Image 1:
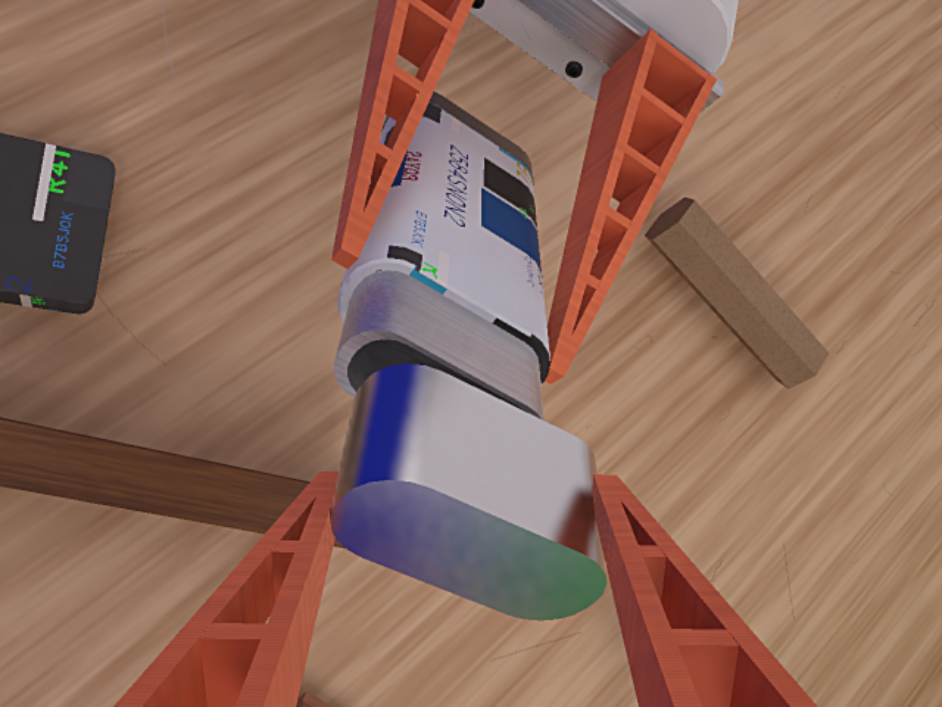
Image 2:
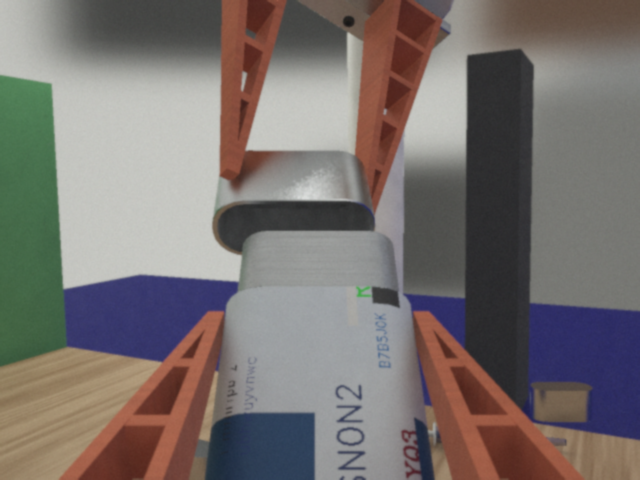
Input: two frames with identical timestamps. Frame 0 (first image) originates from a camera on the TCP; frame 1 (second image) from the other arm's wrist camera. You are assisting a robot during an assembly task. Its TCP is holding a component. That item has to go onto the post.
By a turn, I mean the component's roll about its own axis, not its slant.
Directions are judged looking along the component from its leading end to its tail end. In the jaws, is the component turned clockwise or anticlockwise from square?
Anticlockwise
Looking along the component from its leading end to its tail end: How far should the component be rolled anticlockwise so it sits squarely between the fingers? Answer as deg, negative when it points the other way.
-31
